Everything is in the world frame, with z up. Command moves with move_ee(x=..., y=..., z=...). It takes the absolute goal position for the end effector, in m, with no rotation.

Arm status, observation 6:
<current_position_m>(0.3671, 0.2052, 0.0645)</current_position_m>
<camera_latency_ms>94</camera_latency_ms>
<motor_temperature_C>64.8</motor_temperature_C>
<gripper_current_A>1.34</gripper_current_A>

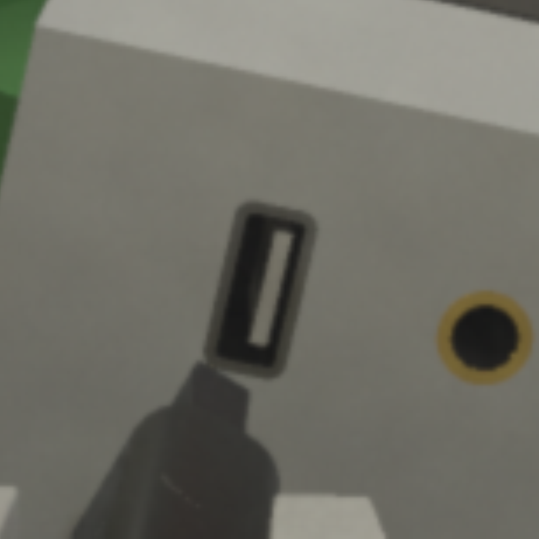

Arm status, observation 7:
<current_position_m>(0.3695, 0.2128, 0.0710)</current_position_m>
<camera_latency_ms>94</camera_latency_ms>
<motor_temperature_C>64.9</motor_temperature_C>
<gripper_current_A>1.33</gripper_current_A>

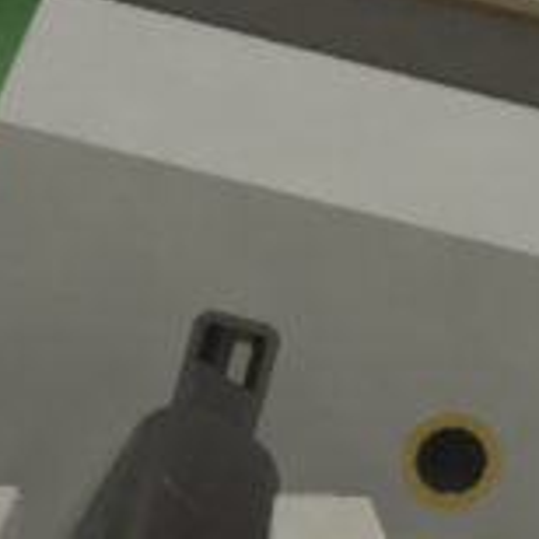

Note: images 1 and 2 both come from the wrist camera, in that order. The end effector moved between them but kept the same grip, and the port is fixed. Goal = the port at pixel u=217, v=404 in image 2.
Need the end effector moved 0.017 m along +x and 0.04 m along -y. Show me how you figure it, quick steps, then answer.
Now at (0.3695, 0.2128, 0.0710)
Move by (0.0170, -0.0400, 0.0000)
x: 0.3695 + 0.0170 = 0.3865
y: 0.2128 - 0.0400 = 0.1728
z: 0.0710 + 0.0000 = 0.0710
Final answer: move_ee(x=0.3865, y=0.1728, z=0.0710)
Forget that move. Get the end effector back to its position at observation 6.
move_ee(x=0.3671, y=0.2052, z=0.0645)
